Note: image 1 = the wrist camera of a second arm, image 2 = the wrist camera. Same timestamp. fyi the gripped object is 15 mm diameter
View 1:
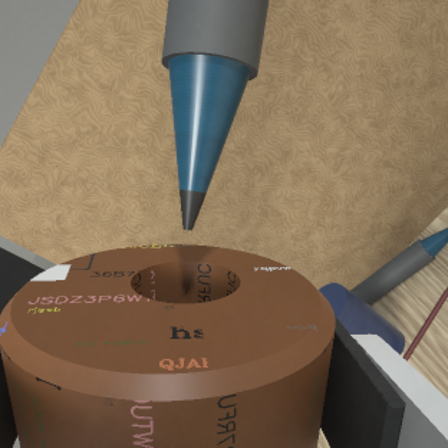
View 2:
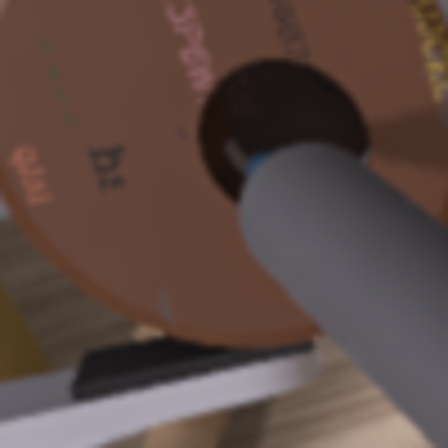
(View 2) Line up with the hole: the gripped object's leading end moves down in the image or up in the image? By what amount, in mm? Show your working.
Leading end at x=255, y=161, hole at x=285, y=142
Gap along the axis ≈ 10.1 mm
Pushed straight in, it lands at x=261, y=149
Its miss has a component of 6.1 px down in the image
Scale that way ≈ 8.57 px/mm
Offset = 6.1 / 8.57 = 0.7 mm
So: Up, 0.7 mm

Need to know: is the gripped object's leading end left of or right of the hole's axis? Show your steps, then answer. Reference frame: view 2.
Leading end at x=255, y=161, hole at x=285, y=142
Gap along the axis ≈ 10.1 mm
Pushed straight in, it lands at x=261, y=149
Its miss has a component of 24.8 px left
Scale that way ≈ 8.8 px/mm
Offset = 24.8 / 8.8 = 2.8 mm
So: Left

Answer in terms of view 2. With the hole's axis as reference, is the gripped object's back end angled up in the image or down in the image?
Down
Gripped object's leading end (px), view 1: x=187, y=230
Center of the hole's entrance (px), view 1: x=185, y=280
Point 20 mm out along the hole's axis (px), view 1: x=184, y=164
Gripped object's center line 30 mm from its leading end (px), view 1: x=214, y=30
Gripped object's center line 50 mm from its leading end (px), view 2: x=391, y=284
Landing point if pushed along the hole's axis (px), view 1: x=187, y=287

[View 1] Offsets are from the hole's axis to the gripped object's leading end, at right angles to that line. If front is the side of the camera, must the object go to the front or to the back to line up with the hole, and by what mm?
To the back, 2.9 mm.
